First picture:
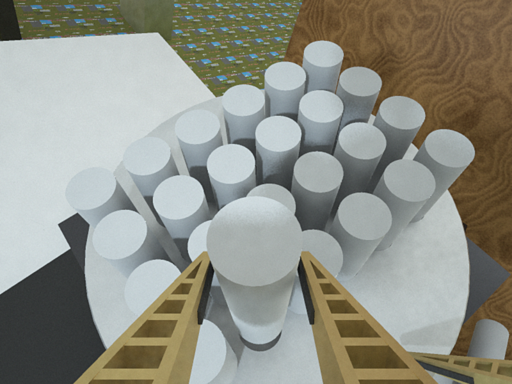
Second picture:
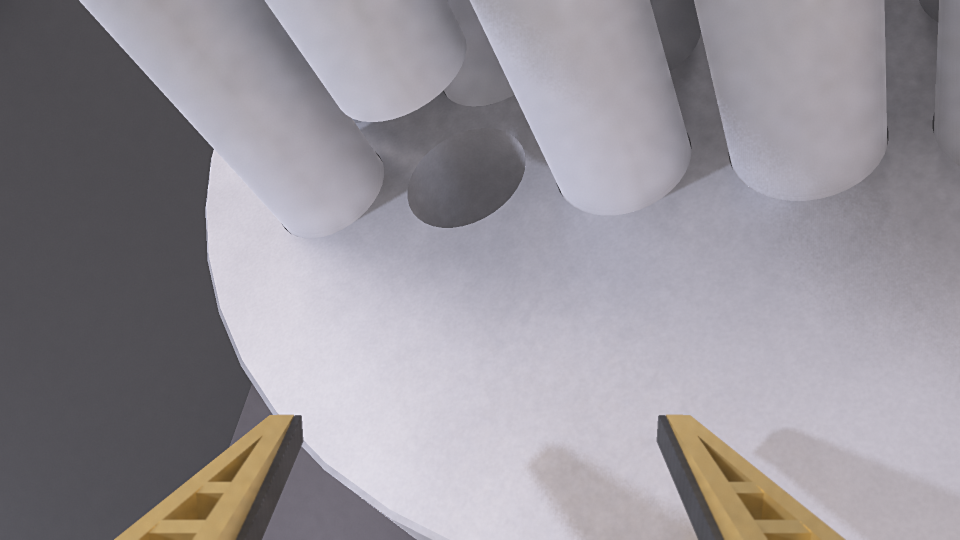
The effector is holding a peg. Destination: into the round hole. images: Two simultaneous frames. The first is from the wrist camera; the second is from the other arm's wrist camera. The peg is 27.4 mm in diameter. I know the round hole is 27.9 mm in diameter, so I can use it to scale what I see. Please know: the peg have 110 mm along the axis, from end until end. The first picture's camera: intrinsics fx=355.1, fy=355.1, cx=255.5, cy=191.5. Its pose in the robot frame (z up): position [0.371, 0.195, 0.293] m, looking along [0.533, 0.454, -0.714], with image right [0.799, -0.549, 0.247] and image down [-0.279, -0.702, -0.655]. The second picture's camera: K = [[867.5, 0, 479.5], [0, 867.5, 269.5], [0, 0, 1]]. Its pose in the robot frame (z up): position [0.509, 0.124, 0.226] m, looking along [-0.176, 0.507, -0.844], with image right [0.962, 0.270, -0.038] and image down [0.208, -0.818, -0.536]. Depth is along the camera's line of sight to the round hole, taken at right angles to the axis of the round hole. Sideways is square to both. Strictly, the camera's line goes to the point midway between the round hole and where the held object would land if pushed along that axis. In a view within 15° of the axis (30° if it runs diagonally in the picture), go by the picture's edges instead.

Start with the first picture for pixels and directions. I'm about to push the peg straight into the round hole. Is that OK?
Yes. It's lined up and straight, so slide it straight in.
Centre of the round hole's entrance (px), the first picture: (259, 327)
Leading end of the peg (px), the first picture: (259, 317)
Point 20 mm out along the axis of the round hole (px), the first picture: (259, 321)
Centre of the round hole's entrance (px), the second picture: (465, 176)
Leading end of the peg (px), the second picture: (399, 68)
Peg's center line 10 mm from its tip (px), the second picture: (375, 27)
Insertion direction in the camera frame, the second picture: [0.37, 0.55, 0.75]
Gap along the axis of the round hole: 32.6 mm
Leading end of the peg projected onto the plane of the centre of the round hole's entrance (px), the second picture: (464, 176)
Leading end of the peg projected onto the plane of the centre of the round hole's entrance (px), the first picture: (259, 327)
